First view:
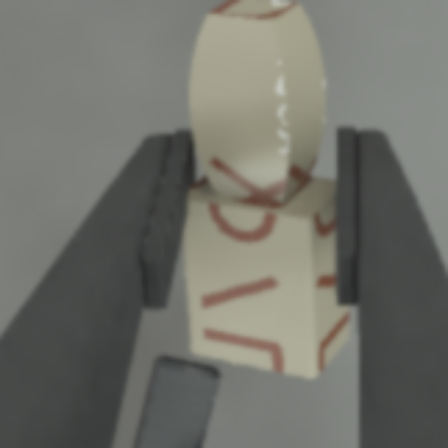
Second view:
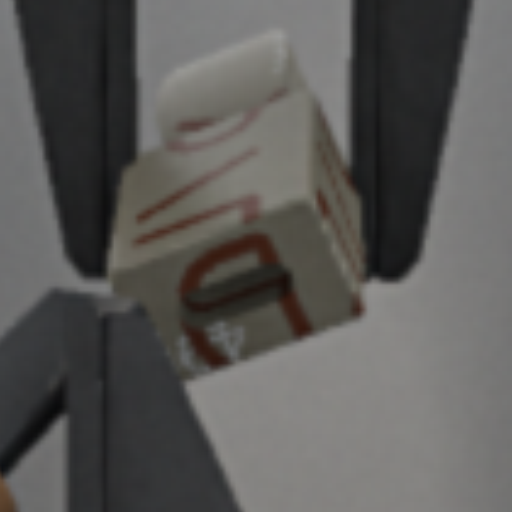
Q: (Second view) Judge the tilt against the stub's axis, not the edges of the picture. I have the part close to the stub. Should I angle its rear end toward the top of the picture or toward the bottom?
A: Bottom
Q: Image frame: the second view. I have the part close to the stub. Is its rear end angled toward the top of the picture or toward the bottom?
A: Top
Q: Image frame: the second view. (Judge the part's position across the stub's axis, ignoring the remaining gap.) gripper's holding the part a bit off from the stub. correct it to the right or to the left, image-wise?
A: to the left
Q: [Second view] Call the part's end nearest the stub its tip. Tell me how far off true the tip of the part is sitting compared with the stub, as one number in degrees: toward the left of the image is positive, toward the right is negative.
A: -16°
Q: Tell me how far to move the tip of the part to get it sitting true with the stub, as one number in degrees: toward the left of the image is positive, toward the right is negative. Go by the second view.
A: 16°
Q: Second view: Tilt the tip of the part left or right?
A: Left
